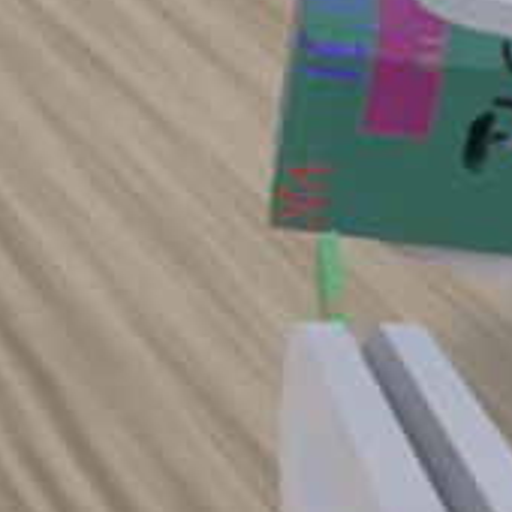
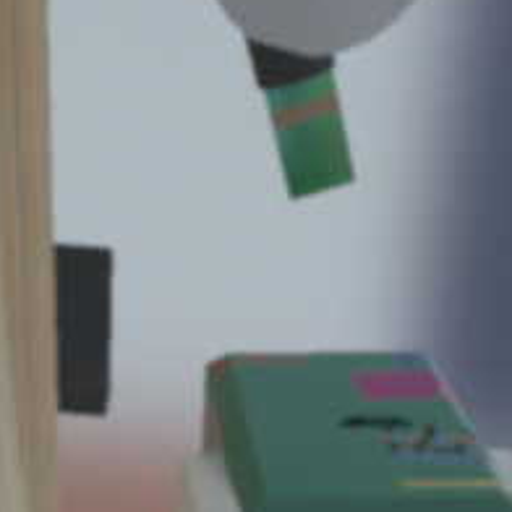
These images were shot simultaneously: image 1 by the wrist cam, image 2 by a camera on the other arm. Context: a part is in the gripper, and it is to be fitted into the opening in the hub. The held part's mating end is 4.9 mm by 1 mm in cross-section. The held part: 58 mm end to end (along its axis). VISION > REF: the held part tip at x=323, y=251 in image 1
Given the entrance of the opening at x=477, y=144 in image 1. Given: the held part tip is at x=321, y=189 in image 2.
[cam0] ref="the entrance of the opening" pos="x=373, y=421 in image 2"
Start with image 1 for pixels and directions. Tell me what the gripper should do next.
Tilt the part's tail end 4° left and 18° to the near side, pivoting on its tip. Shift the part 11 mm right. Then guide it straight in.
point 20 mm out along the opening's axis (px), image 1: x=497, y=289
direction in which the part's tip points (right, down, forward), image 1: [0.02, -0.80, 0.60]
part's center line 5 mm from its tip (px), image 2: x=307, y=126
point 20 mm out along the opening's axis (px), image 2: x=400, y=135
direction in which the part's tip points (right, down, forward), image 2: [0.30, 0.78, 0.55]
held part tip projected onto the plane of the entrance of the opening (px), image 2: x=309, y=360
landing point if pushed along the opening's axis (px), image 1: x=324, y=159
